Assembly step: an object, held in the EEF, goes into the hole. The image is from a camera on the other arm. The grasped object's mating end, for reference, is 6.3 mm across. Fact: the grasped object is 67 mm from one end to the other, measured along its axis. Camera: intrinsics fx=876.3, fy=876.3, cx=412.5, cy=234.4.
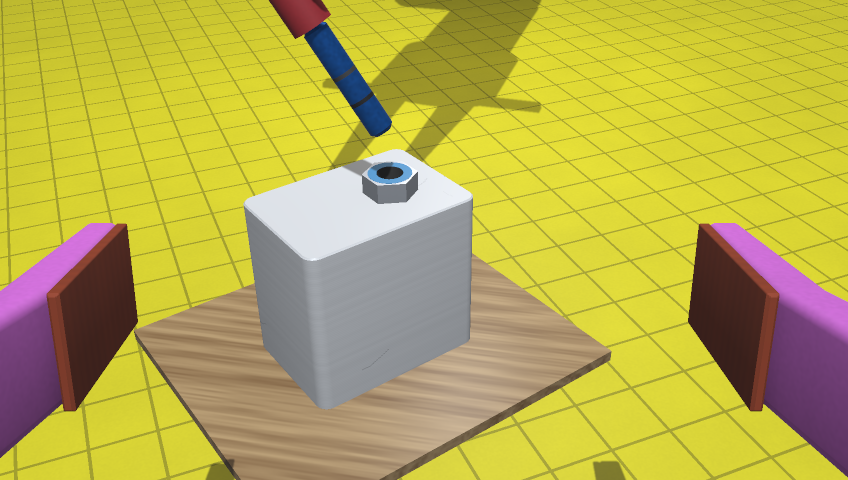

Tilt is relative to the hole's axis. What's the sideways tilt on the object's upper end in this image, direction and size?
Left, 31°
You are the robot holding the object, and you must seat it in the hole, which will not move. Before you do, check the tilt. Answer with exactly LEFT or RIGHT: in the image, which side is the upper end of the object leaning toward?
LEFT
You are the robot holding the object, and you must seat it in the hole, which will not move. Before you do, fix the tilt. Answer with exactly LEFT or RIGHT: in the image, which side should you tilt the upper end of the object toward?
RIGHT
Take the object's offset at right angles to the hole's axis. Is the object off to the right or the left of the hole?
It's off to the left.
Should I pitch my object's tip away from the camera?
Yes.
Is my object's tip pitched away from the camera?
No.
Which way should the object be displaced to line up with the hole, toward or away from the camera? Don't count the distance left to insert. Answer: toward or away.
away
